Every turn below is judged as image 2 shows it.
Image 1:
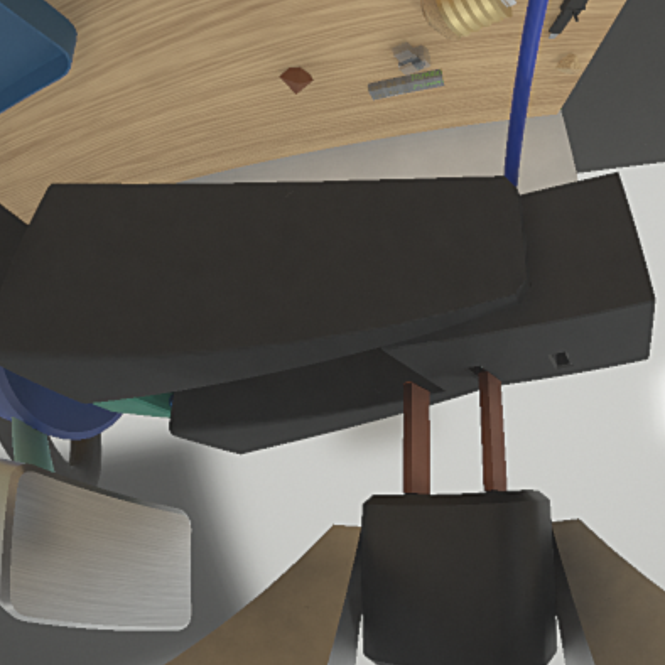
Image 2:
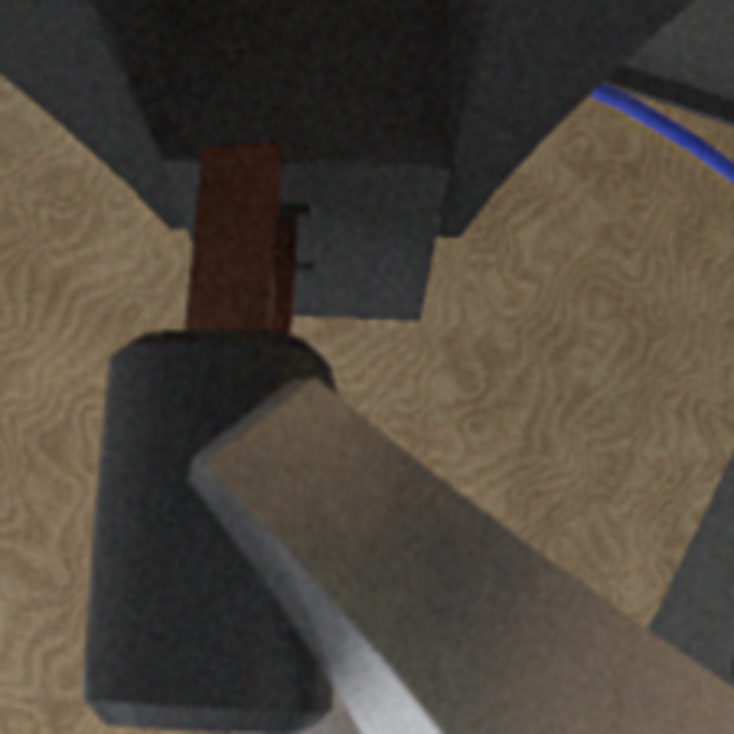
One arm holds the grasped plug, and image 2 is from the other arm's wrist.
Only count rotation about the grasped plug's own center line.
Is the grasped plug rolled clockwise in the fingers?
no
